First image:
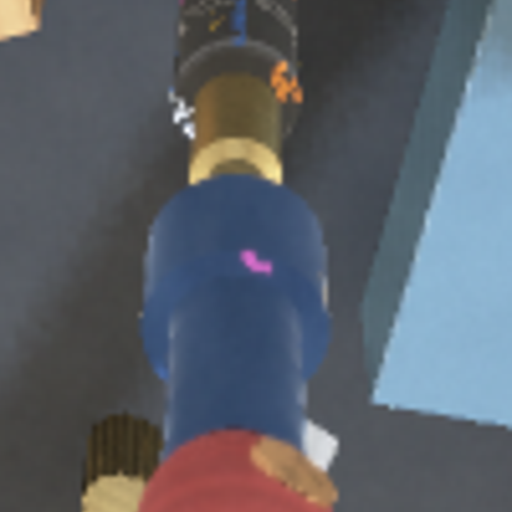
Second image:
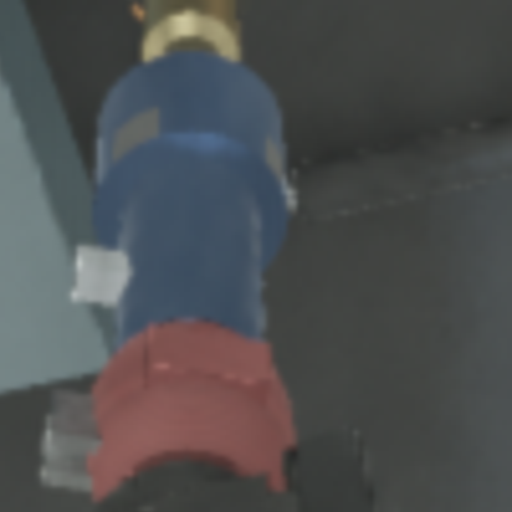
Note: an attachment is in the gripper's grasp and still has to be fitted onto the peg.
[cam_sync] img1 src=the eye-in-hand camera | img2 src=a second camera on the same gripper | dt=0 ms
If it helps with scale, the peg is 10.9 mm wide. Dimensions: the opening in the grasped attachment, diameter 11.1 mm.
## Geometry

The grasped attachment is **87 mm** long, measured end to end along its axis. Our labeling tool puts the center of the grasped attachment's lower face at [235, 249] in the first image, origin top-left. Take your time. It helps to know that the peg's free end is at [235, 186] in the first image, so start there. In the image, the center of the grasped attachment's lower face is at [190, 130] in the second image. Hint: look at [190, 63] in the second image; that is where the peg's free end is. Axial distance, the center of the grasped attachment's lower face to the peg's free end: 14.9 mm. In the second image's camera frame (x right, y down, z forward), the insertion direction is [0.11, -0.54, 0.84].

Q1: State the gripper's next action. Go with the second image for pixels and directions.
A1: It's lined up and straight, so push it straight on.
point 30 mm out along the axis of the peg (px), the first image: [235, 322]
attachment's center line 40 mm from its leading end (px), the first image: [234, 465]
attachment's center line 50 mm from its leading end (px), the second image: [188, 428]
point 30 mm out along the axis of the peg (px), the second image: [190, 206]
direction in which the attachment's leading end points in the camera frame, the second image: [0.11, -0.54, 0.84]
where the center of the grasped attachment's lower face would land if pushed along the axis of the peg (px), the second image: [190, 63]
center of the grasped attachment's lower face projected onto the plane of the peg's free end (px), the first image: [235, 185]
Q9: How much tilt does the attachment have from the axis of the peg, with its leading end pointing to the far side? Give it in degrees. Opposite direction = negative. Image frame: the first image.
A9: 0
